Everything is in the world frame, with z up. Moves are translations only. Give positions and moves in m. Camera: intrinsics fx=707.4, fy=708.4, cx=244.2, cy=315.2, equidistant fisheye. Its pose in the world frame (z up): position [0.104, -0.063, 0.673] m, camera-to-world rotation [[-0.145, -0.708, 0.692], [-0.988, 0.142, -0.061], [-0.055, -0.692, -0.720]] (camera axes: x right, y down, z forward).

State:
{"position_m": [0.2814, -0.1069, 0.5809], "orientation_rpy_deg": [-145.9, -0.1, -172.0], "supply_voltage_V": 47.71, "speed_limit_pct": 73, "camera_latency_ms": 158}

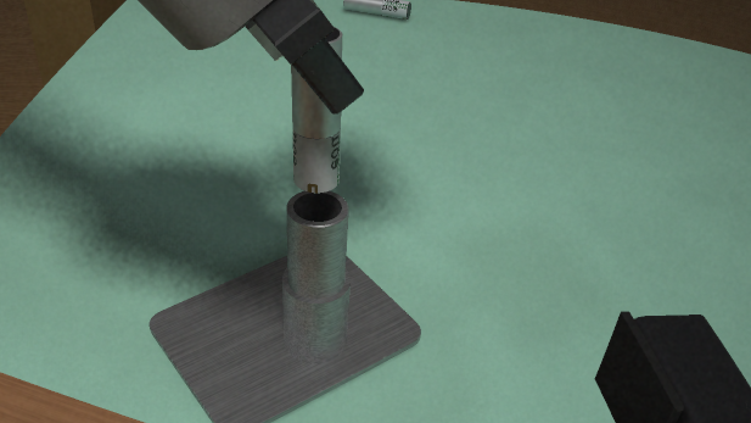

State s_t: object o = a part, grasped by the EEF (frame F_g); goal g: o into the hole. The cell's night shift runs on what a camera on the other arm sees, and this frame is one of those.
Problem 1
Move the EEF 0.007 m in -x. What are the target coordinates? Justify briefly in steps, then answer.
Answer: Now at [0.2814, -0.1069, 0.5809]
Move by [-0.0070, 0.0000, 0.0000]
x: 0.2814 - 0.0070 = 0.2744
y: -0.1069 + 0.0000 = -0.1069
z: 0.5809 + 0.0000 = 0.5809
Final answer: [0.2744, -0.1069, 0.5809]
